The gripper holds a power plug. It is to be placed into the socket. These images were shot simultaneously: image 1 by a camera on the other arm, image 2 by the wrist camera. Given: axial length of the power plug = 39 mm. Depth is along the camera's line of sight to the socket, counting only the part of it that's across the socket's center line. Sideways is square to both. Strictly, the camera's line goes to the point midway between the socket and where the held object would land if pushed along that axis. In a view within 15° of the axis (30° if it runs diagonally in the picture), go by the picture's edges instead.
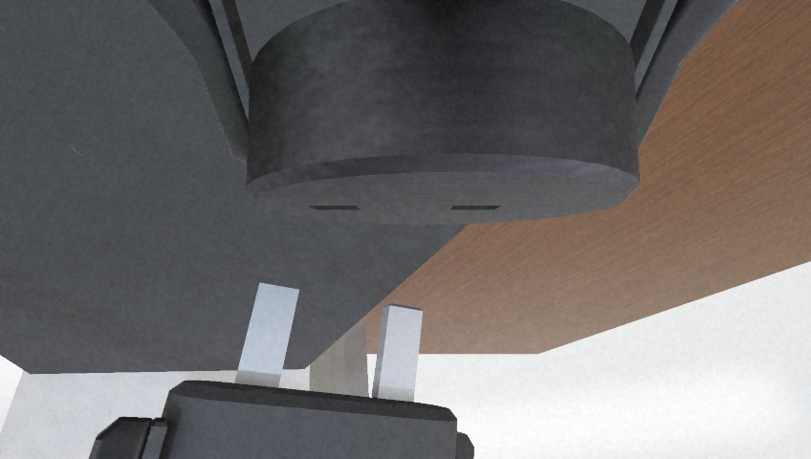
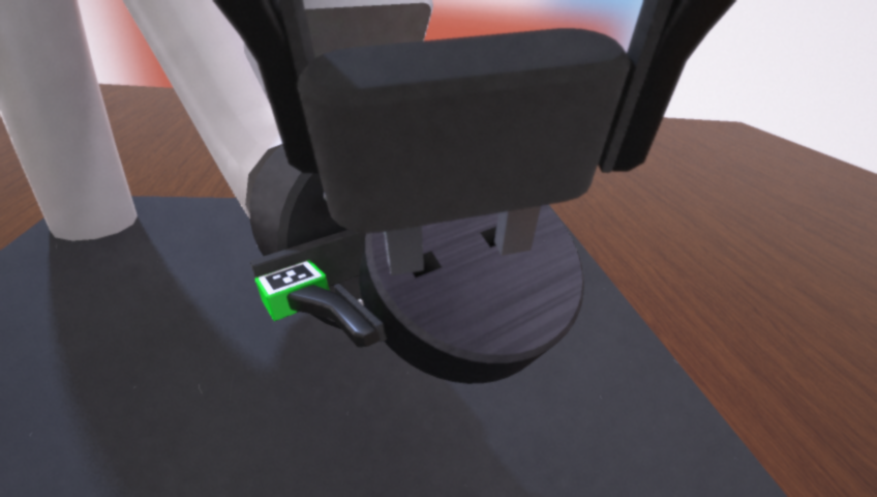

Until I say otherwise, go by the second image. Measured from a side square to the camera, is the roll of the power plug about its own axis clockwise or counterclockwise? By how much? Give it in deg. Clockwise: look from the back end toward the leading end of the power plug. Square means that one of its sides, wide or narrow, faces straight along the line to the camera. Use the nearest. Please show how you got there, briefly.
Across its leading end, its midline runs from (389, 270) to (526, 245)
Square to the camera, that would run from (389, 253) to (531, 261)
So it's rolled about 18° counterclockwise
=> 18° counterclockwise
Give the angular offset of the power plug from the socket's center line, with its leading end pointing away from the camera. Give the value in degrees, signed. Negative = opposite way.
-3
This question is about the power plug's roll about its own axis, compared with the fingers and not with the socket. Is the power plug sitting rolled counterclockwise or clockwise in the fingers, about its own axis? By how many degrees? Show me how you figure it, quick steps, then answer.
Across its leading end, its midline runs from (389, 270) to (526, 245)
Square in the fingers, that would run from (389, 257) to (531, 256)
So it's rolled about 13° counterclockwise
=> 13° counterclockwise
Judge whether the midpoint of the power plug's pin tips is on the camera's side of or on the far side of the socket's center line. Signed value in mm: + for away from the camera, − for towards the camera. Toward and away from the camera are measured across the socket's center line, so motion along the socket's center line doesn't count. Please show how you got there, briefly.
The second image: leading end at (460, 257), socket at (461, 249)
The first image: leading end at (344, 296), socket at (404, 207)
Let g be the gap along the axis, d the offset away from the second image's camera, and s the offset to the right in the second image
s ≈ 0.5 mm
In the second image it looks -1.5 mm out along the axis: 0.61 g + 0.79 d = -1.5
In the first image it looks 15.5 mm out along the axis: 0.99 g - 0.07 d + 0.11 s = 15.5
Solving: g = 14.7 mm, d = -13.2 mm
=> -13.2
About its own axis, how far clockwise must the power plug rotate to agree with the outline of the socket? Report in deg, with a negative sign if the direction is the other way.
-19
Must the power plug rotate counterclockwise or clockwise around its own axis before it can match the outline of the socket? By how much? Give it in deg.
19° counterclockwise
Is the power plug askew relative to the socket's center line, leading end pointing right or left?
Right
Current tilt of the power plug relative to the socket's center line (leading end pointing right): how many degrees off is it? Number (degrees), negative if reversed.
+17
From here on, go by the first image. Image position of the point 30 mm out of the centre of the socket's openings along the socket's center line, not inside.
(404, 403)
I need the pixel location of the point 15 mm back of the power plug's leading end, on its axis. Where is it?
(328, 388)
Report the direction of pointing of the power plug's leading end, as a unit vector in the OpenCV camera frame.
[0.12, -0.93, 0.34]
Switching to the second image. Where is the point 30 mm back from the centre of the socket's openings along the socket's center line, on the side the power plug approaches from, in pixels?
(507, 163)
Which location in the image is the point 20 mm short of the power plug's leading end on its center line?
(464, 175)
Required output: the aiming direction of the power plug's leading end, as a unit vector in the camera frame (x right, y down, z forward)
[0.00, 0.69, 0.72]
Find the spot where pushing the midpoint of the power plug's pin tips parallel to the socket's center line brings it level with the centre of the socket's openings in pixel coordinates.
(442, 290)
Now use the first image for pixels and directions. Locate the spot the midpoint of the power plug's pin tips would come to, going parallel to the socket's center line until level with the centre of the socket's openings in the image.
(345, 213)
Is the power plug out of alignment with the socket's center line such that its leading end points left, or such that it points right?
Right
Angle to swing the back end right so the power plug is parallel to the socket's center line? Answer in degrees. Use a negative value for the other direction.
+8
